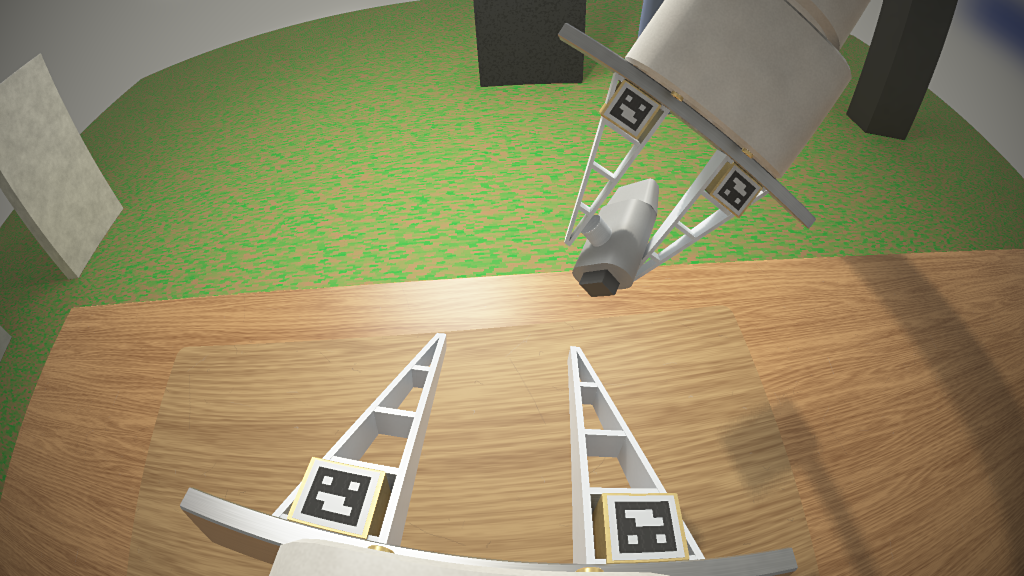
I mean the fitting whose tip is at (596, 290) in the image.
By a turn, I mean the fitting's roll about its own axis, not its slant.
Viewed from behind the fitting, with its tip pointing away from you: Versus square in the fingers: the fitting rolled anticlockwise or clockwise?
Anticlockwise
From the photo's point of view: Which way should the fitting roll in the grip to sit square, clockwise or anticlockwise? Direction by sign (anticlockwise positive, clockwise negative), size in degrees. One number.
23
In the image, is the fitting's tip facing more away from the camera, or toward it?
Toward
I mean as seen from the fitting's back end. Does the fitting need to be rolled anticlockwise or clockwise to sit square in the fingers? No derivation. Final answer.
Clockwise
